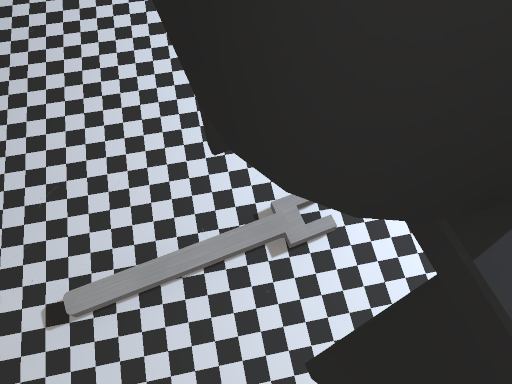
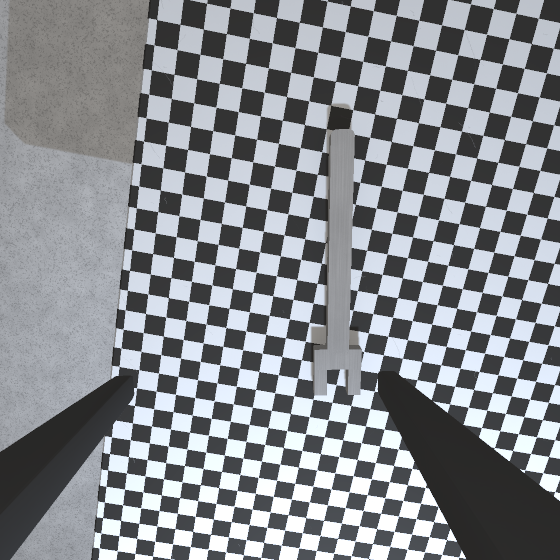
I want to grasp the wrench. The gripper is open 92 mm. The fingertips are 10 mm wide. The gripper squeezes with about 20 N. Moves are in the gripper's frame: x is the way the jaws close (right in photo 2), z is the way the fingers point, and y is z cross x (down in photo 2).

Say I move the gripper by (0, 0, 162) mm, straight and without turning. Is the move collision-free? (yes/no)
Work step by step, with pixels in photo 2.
Path of the gripper's tip: (255, 383) to (268, 291)
Height above the table: 154 mm to -8 mm
After 144 mm, a finger hits the wrench at (333, 290).
Answer: no

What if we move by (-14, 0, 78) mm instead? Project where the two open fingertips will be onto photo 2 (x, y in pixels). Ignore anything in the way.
(162, 323) and (319, 320)

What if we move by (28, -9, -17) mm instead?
(195, 383) and (478, 378)

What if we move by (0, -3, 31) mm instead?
(159, 348) and (360, 344)

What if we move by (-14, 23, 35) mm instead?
(138, 395) and (328, 392)

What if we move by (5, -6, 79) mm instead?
(194, 312) and (351, 310)

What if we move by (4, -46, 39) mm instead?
(166, 252) and (366, 249)

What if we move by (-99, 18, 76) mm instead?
(19, 356) and (175, 353)

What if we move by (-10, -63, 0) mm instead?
(87, 217) and (354, 212)
